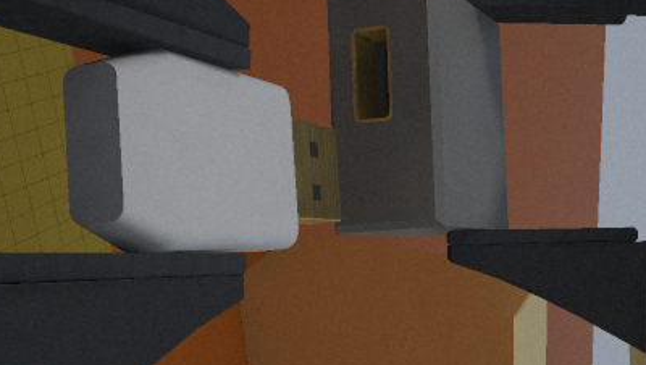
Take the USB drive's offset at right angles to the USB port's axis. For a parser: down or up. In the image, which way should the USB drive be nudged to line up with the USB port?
up
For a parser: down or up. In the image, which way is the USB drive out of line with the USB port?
down
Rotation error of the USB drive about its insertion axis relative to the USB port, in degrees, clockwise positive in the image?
-1.9
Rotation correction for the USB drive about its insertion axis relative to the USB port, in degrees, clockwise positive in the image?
+1.9
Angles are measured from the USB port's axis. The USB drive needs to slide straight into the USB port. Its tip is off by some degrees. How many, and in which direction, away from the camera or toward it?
2.5 degrees, away from the camera.
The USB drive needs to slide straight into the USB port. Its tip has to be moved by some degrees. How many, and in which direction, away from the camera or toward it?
2.5 degrees, toward the camera.
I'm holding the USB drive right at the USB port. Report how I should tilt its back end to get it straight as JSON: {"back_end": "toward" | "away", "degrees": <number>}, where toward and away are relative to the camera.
{"back_end": "away", "degrees": 2.5}
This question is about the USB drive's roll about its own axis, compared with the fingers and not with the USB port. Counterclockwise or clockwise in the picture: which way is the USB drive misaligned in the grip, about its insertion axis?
counterclockwise
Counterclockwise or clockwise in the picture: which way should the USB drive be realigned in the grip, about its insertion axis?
clockwise
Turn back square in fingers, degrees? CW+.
+5.2°
